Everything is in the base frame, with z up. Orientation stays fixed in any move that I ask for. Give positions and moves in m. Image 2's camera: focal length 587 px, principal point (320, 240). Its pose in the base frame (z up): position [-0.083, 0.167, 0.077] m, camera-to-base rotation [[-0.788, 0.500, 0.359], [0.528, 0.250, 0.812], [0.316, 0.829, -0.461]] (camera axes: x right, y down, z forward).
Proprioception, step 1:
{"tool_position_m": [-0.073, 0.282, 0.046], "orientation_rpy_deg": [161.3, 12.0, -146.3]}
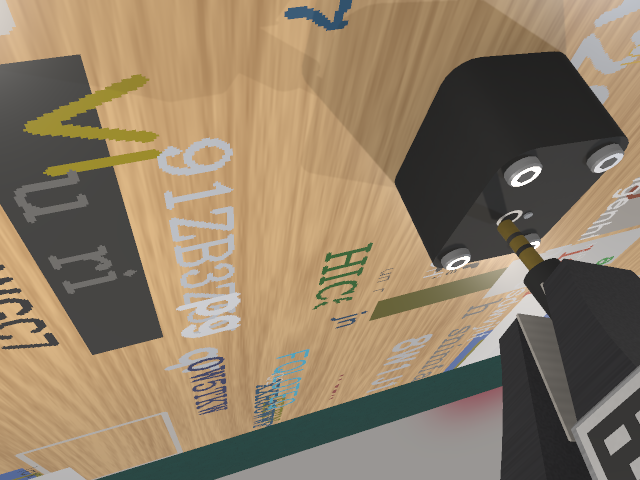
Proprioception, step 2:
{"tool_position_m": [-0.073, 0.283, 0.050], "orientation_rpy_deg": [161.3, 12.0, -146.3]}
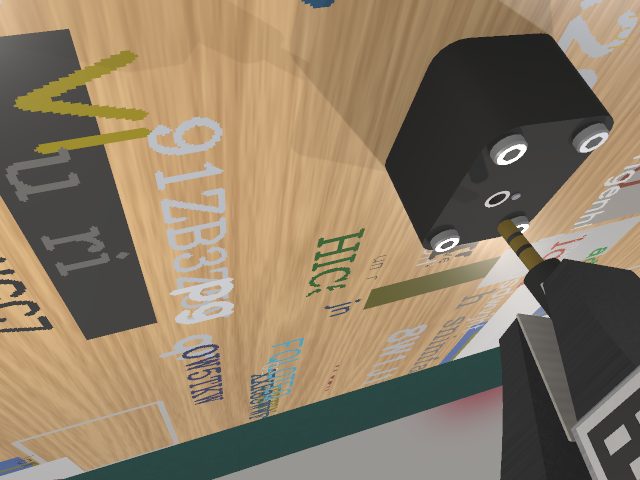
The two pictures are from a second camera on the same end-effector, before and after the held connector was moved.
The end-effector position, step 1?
[-0.073, 0.282, 0.046]
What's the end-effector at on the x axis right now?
-0.073
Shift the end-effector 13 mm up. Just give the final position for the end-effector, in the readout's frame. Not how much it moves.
[-0.073, 0.283, 0.063]
